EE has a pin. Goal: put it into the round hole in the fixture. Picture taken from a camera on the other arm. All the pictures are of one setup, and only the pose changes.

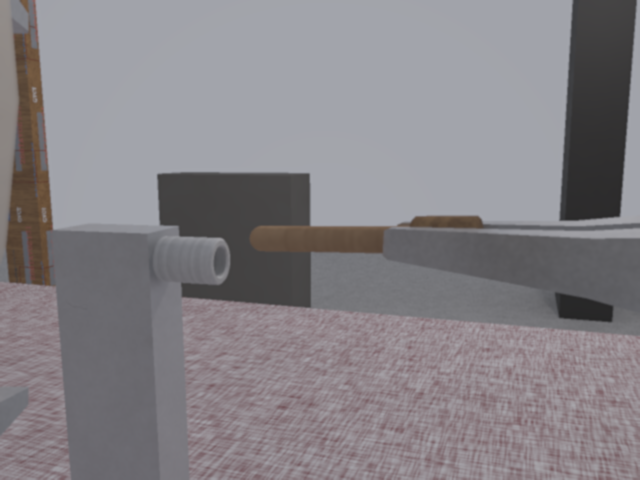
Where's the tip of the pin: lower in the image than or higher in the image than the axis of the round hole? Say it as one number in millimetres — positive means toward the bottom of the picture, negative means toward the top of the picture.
-4.9

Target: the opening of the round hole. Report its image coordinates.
(221,261)

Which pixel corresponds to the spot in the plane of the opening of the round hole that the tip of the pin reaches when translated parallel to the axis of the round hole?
(219,237)

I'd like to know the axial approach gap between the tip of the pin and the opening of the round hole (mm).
6.9

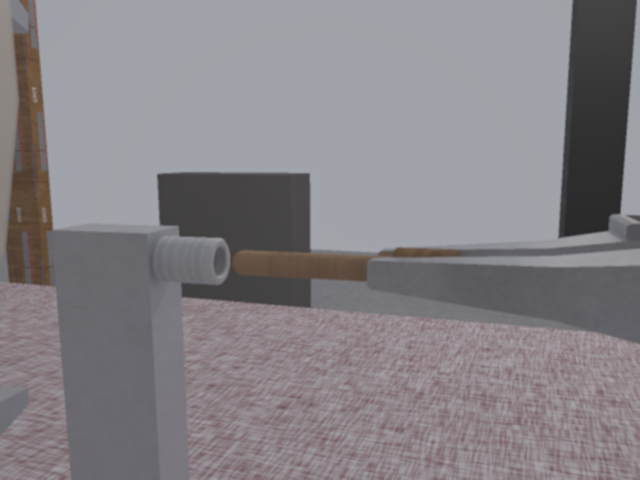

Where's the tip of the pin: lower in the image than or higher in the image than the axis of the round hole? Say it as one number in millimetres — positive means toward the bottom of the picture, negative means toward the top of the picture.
0.0

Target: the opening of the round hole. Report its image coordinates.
(221,261)

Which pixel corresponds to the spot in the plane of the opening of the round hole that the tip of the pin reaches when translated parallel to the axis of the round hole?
(221,261)

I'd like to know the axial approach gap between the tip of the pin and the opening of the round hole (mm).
2.7

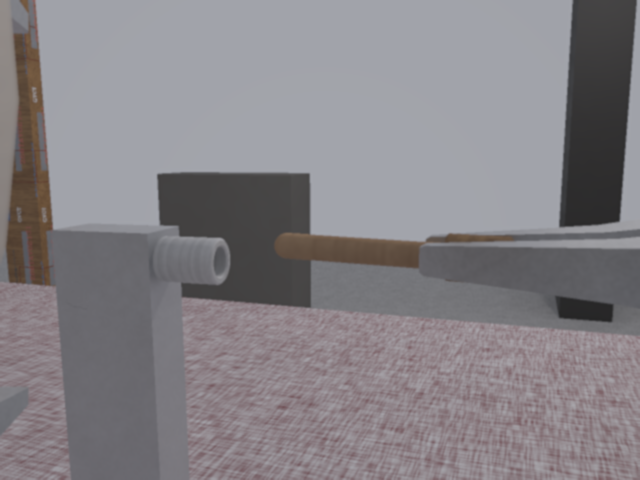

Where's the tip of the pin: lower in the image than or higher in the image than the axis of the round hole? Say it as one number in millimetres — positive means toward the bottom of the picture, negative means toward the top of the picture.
-3.8

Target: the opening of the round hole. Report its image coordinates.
(221,261)

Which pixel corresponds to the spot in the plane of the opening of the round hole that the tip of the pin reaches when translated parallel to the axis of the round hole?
(218,242)

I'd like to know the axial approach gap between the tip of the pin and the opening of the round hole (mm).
12.0

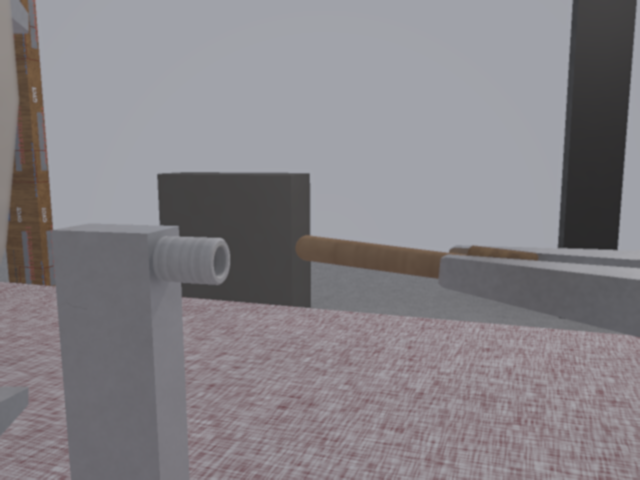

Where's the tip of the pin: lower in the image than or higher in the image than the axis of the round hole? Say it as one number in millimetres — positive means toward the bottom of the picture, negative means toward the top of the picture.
-3.6

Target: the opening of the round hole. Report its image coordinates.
(221,261)

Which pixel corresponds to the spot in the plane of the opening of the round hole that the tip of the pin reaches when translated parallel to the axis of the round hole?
(220,243)

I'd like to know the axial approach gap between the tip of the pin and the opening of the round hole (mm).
16.0

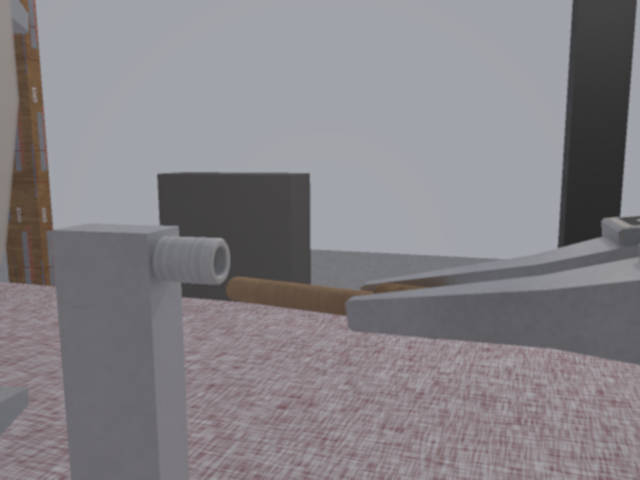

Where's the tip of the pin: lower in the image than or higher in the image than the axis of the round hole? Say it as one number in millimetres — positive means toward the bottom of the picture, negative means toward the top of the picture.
5.2

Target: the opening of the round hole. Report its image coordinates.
(221,261)

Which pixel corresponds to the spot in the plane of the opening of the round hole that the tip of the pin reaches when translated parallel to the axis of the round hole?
(220,287)

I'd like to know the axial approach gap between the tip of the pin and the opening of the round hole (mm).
1.7

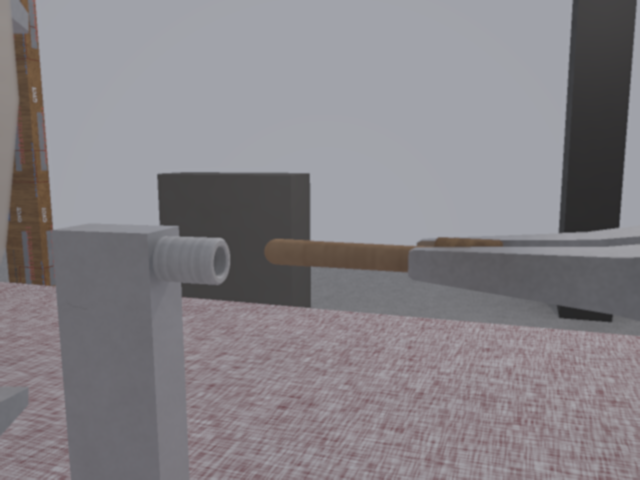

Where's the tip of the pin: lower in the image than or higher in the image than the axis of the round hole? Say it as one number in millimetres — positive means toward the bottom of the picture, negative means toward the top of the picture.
-2.5

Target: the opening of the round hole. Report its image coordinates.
(221,261)

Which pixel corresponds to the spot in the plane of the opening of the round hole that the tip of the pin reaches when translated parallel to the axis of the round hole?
(217,249)

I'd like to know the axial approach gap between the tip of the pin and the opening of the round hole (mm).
10.2

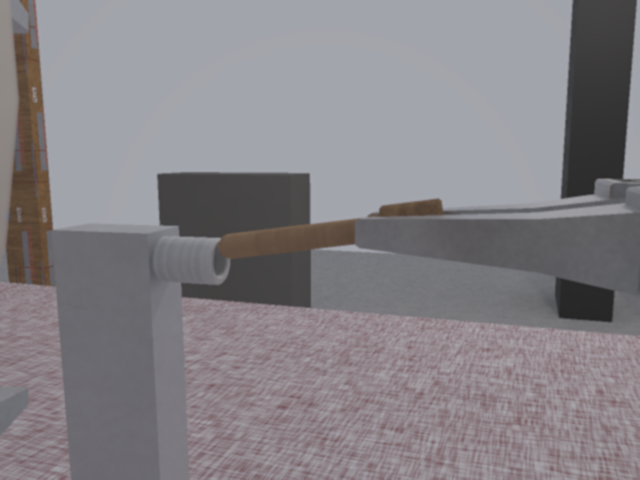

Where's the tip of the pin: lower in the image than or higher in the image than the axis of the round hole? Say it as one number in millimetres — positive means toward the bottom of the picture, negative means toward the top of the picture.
-2.8

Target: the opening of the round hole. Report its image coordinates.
(221,261)

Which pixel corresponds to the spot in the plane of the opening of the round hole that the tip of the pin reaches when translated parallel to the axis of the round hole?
(217,247)

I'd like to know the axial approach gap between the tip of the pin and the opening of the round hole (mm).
0.4

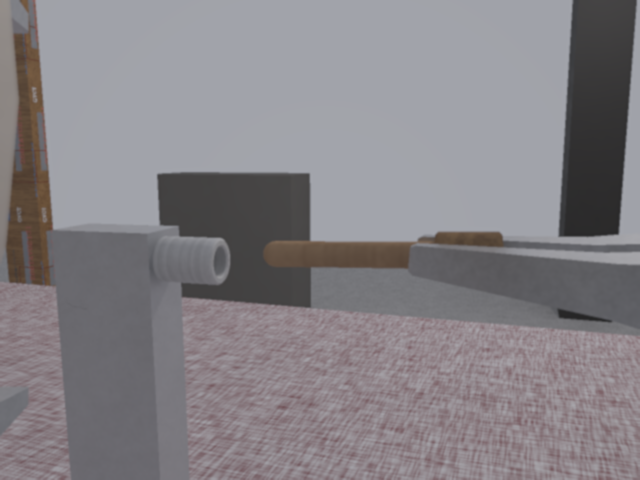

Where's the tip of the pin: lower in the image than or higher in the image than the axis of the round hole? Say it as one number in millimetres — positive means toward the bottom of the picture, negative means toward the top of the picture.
-1.9

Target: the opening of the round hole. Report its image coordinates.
(221,261)

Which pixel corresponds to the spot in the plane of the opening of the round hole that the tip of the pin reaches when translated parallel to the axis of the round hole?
(215,251)

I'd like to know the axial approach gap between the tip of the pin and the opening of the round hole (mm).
10.3
